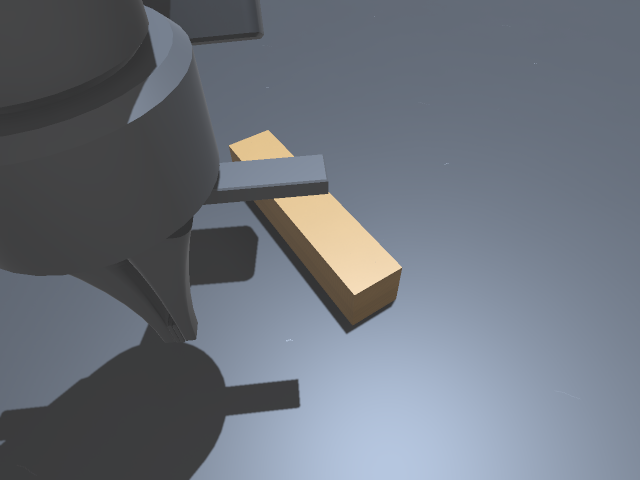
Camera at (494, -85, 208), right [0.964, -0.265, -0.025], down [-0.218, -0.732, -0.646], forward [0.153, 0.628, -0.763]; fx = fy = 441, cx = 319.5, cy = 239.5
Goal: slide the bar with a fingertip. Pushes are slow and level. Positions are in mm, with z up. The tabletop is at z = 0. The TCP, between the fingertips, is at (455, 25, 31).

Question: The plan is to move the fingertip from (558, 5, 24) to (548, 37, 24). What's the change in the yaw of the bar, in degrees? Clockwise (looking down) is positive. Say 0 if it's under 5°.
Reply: 0
